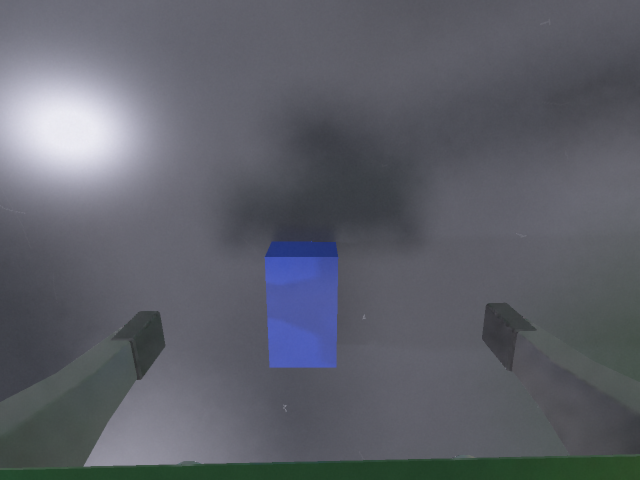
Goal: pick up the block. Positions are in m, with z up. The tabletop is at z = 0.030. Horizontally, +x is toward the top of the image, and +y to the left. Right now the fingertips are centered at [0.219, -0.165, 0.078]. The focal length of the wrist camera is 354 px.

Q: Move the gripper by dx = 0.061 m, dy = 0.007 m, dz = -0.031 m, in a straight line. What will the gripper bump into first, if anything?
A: Nothing

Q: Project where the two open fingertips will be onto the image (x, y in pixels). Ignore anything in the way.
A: [159, 127] and [447, 120]

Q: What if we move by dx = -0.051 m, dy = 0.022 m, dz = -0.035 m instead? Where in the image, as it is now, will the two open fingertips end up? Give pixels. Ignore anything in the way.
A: [161, 389] and [385, 384]

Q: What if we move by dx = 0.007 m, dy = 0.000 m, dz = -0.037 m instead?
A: [199, 267] and [445, 261]

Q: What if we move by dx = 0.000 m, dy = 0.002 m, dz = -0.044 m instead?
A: [201, 276] and [433, 270]

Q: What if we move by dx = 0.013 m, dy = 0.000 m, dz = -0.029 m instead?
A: [190, 258] and [453, 251]

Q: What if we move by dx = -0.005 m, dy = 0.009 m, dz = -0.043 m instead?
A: [185, 288] and [417, 282]

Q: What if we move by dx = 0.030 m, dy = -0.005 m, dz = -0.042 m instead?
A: [208, 209] and [458, 203]
